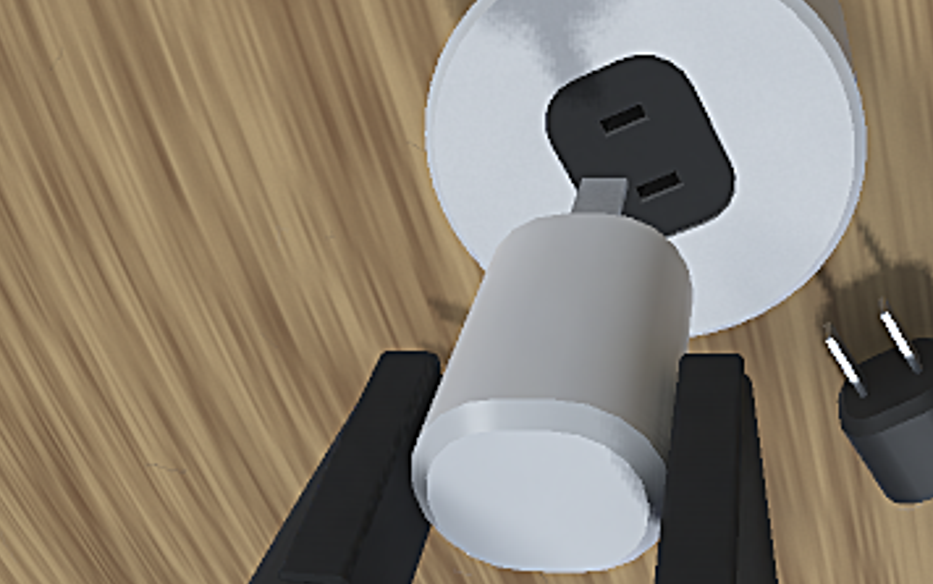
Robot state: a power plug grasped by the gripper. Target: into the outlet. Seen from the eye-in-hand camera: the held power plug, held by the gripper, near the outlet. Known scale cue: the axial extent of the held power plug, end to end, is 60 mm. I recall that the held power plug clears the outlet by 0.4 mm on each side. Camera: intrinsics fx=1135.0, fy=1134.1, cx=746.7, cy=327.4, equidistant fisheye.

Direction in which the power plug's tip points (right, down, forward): [0.02, -0.54, 0.84]
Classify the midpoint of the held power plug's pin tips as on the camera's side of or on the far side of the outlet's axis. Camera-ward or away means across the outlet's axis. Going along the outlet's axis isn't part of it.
Far side
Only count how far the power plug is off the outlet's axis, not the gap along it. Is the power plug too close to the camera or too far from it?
Too far
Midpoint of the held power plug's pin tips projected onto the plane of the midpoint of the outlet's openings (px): (624, 161)
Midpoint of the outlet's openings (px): (640, 153)
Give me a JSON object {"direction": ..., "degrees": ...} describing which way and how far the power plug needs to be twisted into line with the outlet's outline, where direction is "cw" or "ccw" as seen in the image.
{"direction": "ccw", "degrees": 24}
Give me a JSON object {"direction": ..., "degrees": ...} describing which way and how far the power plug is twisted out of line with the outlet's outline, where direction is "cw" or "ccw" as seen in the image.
{"direction": "cw", "degrees": 24}
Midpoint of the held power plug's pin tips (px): (608, 221)
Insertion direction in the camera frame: [0.02, -0.54, 0.84]
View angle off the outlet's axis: 25 degrees
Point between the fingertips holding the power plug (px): (563, 405)
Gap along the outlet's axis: 21.0 mm
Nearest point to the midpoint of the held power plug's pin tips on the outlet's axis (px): (626, 213)
